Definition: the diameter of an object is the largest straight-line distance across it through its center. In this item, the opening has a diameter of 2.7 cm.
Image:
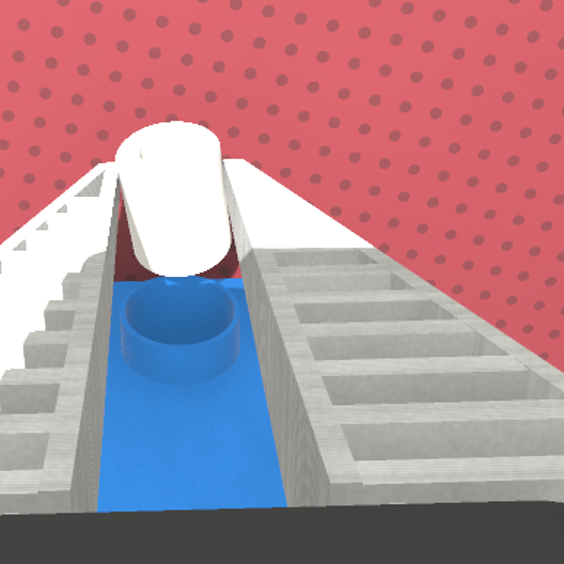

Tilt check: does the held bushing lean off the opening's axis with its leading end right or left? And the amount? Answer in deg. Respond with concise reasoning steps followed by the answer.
Leading end at (182, 241)
20 mm back along its center line: (171, 177)
If it were straight, that would be at (180, 169)
The difference has a component of 9.3 px left
At about 4.21 px/mm, that's 9.3 / 4.21 = 2.2 mm
Its back end leans asin(2.2 / 20) = 6° that way, so its leading end points right
Answer: right, 6°

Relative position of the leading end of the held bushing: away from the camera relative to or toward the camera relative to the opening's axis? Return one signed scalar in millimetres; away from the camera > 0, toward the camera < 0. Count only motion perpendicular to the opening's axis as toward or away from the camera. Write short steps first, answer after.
Leading end at (182, 241), opening at (179, 308)
Gap along the axis ≈ 14.3 mm
Pushed straight in, it lands at (183, 290)
Its miss has a component of 18.7 px away from the camera
Scale that way ≈ 2.4 px/mm
Offset = 18.7 / 2.4 = 7.8 mm
Answer: 7.8

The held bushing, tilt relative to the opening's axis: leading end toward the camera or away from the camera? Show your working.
Leading end at (182, 241)
20 mm back along its center line: (171, 177)
If it were straight, that would be at (180, 169)
The difference has a component of 6.5 px toward the camera
At about 1.88 px/mm, that's 6.5 / 1.88 = 3.5 mm
Its back end leans asin(3.5 / 20) = 10° that way, so its leading end points away from the camera
Answer: away

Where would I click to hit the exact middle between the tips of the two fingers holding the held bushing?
(171, 173)

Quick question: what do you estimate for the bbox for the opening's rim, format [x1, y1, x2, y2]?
[125, 277, 234, 344]

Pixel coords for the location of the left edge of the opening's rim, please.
(124, 309)

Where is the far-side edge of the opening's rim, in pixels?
(179, 277)

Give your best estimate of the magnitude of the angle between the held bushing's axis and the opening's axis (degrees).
12°
